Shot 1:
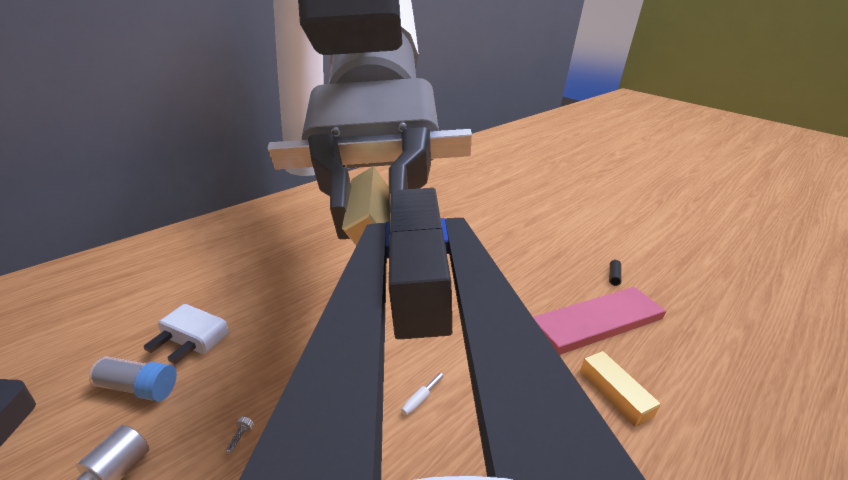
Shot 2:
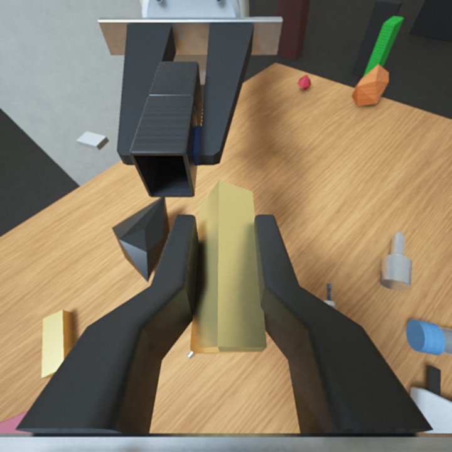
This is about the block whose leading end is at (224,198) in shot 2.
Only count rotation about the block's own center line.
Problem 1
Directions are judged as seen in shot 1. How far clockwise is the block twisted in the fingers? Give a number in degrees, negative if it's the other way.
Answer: -28
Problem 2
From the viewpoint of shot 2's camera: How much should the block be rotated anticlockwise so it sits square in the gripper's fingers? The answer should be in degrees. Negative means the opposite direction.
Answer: 28
